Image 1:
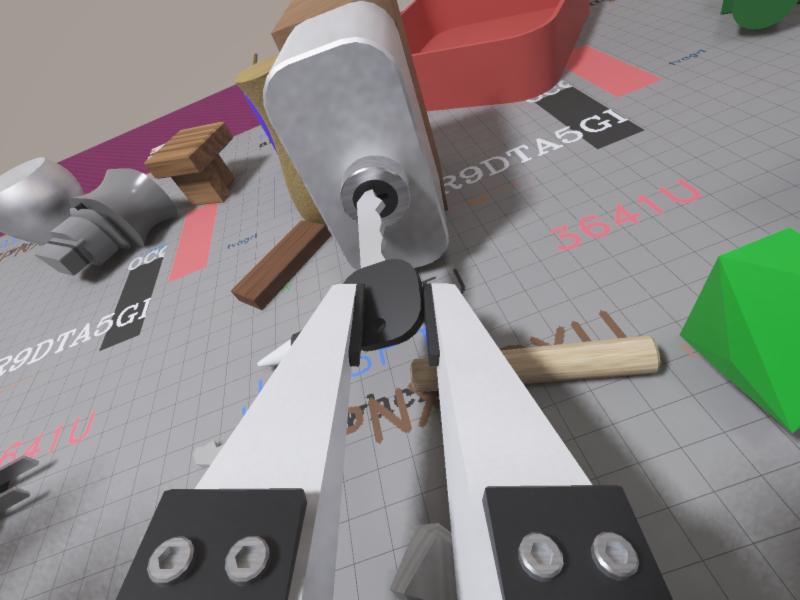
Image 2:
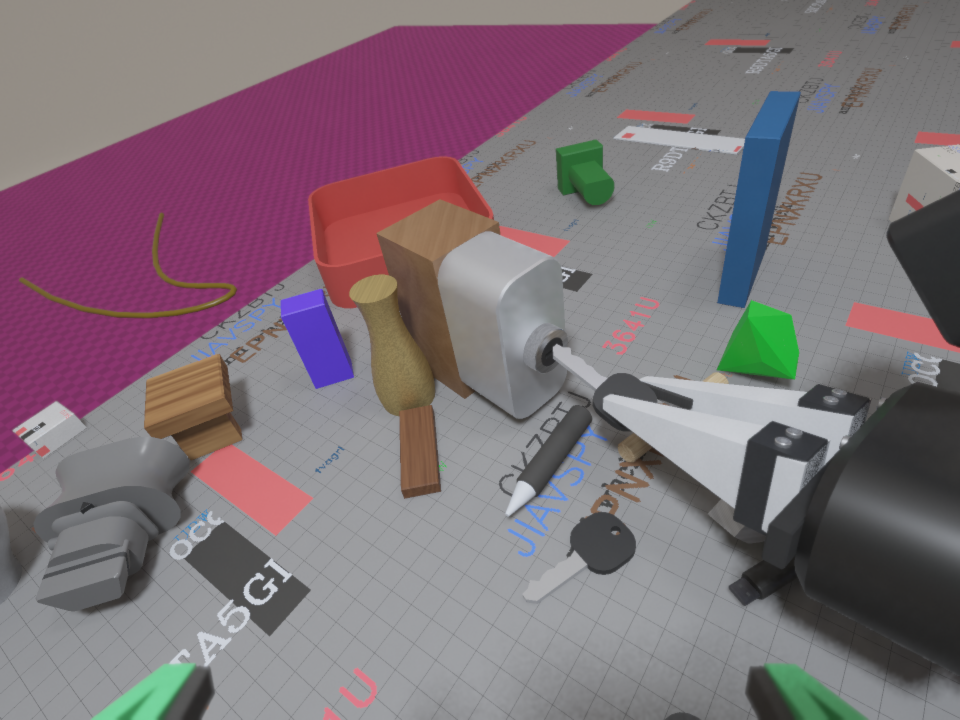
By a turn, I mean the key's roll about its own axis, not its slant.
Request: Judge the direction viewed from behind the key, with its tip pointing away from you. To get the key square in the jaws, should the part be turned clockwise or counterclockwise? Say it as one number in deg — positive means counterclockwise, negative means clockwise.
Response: -23.4
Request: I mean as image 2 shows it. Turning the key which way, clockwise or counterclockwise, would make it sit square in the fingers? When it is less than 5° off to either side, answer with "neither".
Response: Clockwise
